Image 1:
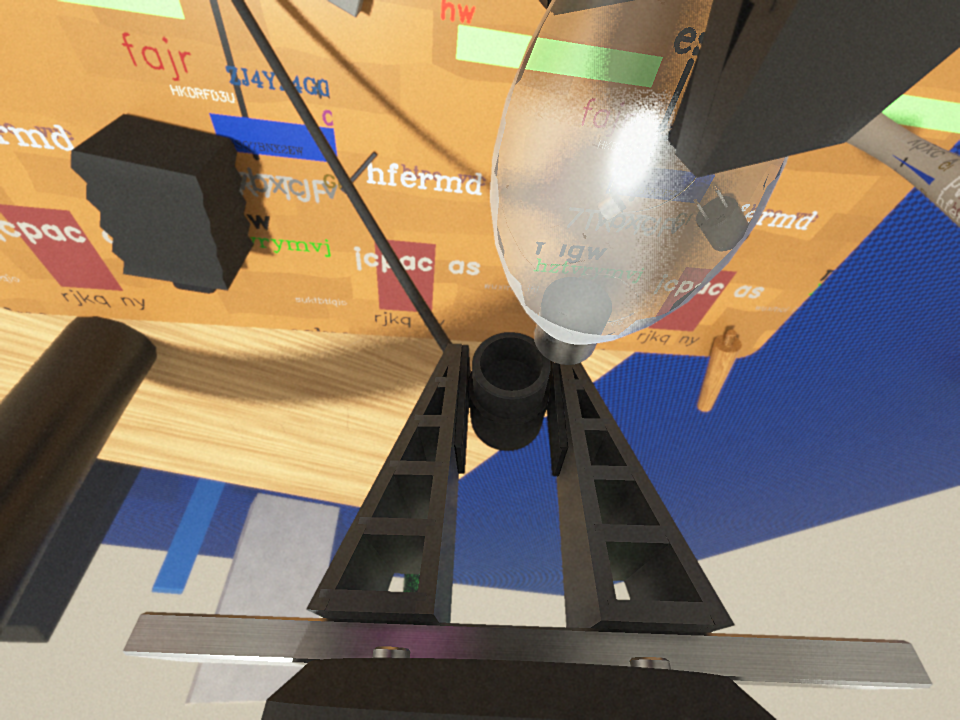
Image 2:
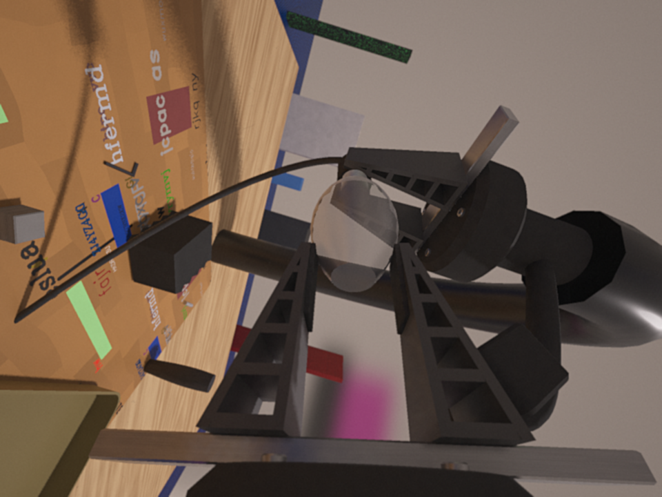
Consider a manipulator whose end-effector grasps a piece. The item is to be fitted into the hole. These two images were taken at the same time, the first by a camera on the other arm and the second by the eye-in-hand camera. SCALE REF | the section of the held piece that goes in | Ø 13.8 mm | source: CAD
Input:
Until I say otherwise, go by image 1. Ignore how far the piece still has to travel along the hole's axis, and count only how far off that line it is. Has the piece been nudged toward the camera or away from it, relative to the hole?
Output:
Away from it
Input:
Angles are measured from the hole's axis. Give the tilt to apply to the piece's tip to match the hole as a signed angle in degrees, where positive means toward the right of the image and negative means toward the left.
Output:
+3°
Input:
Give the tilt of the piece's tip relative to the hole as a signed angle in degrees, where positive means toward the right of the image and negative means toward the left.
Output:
-3°
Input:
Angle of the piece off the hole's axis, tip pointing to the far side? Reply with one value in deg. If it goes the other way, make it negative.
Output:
-3
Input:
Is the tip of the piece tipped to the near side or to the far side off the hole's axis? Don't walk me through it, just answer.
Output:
Near side
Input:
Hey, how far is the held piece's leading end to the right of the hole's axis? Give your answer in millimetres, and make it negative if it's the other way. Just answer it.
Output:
10.8
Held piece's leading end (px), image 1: (563, 340)
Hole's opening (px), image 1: (511, 363)
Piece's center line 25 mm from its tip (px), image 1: (593, 256)
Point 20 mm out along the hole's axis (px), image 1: (516, 307)
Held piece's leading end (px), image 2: (354, 180)
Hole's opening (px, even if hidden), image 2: (354, 195)
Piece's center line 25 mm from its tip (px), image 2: (354, 208)
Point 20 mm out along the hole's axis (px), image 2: (354, 219)
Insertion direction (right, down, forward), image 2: [0.05, -0.74, 0.67]
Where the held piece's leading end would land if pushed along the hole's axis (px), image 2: (354, 177)
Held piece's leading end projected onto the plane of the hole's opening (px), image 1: (561, 348)
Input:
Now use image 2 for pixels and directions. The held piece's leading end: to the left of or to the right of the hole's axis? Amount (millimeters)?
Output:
0.2 mm right
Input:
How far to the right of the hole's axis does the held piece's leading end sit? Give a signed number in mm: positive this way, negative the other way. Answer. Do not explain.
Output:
0.2
